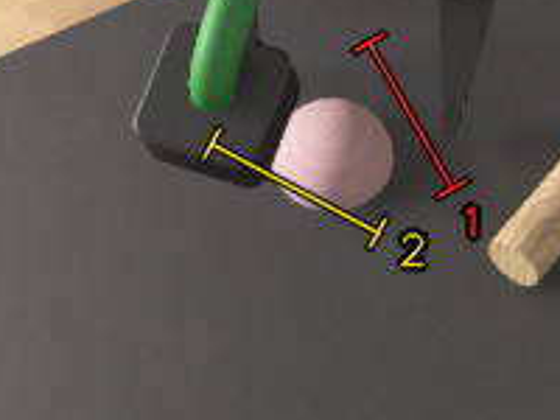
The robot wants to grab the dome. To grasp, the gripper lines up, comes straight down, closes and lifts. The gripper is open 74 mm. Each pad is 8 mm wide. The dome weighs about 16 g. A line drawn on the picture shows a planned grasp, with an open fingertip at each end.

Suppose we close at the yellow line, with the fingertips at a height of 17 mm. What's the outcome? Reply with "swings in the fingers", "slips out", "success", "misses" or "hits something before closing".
misses
